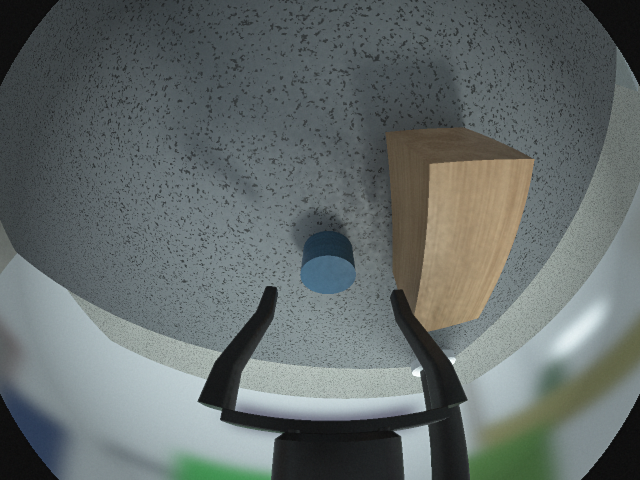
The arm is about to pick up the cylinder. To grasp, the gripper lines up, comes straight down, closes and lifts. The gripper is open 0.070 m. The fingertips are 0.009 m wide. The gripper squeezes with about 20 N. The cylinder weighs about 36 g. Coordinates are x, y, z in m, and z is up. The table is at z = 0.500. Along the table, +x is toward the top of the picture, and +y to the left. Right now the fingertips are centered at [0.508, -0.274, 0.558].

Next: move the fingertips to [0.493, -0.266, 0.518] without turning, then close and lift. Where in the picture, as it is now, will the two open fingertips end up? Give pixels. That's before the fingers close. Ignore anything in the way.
[278, 264] and [367, 267]

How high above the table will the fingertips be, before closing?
0.018 m

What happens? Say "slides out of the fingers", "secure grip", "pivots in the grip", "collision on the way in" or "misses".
secure grip

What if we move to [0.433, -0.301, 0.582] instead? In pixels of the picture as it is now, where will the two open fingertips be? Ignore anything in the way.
[321, 371] and [404, 368]

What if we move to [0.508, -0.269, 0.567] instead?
[267, 301] and [386, 305]
